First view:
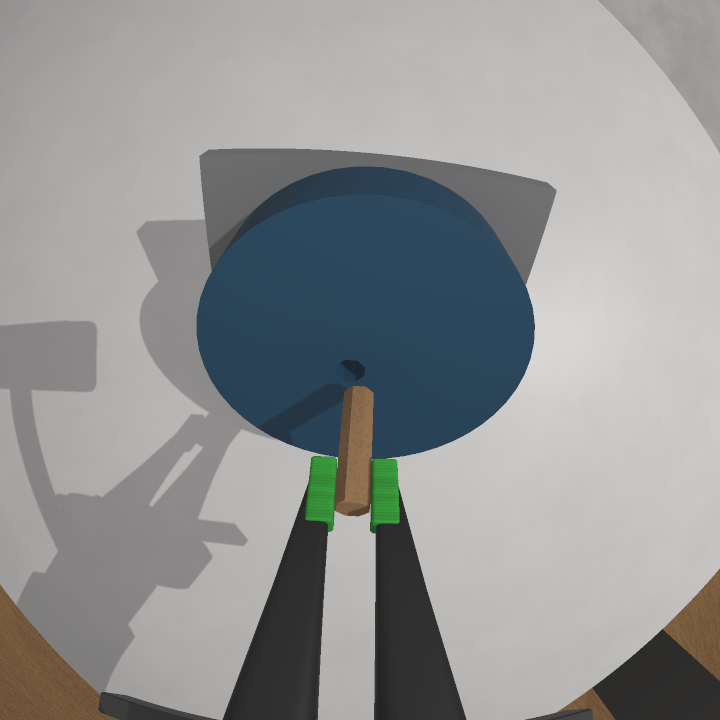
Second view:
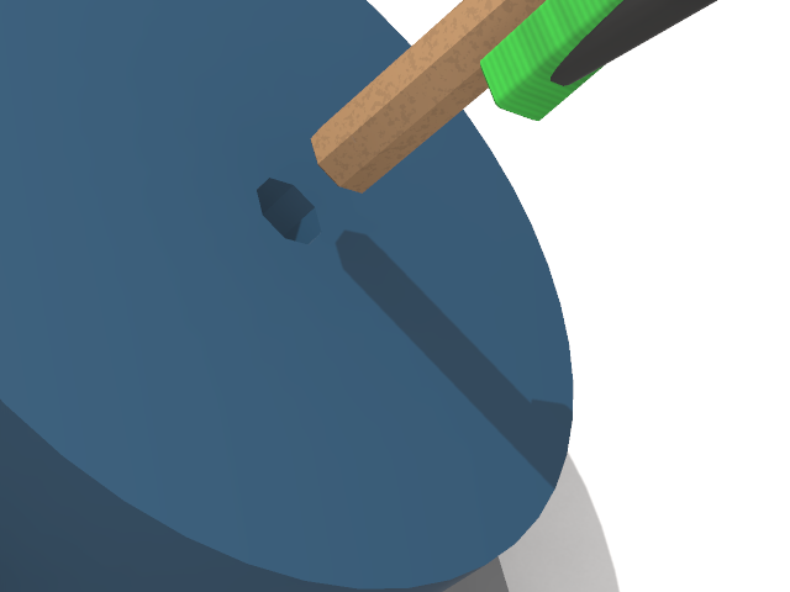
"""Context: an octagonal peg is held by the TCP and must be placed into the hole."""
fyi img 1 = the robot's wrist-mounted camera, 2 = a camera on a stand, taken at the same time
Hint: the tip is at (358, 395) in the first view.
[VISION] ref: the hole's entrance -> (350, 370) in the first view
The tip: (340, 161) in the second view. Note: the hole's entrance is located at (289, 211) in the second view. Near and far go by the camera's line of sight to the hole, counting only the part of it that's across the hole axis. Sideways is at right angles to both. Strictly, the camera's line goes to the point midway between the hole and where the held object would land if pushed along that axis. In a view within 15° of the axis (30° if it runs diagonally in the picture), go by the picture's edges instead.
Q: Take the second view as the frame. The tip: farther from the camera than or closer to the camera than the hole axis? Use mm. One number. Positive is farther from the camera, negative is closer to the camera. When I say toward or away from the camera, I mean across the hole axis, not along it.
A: 5.1

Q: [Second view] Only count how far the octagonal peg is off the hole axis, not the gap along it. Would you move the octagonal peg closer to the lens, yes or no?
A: Yes

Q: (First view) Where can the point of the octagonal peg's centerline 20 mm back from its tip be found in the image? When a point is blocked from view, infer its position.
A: (356, 440)

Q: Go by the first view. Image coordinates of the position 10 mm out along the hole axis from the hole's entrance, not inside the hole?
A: (349, 390)

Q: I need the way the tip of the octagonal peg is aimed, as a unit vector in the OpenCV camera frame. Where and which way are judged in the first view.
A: [0.04, -0.70, 0.71]

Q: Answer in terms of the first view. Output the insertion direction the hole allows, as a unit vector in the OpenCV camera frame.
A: [0.01, -0.68, 0.73]

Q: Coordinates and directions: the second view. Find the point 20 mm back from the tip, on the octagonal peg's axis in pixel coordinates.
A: (435, 78)

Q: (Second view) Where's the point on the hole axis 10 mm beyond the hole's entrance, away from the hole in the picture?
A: (332, 170)

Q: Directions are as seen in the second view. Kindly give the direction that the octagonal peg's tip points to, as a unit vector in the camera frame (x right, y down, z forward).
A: [-0.67, 0.51, 0.55]

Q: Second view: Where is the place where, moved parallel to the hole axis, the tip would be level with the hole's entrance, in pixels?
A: (302, 196)

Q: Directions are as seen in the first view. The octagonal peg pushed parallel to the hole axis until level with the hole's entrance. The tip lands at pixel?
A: (359, 378)

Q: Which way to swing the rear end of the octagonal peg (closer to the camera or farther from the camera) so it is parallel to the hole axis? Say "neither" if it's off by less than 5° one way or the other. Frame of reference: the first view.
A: neither
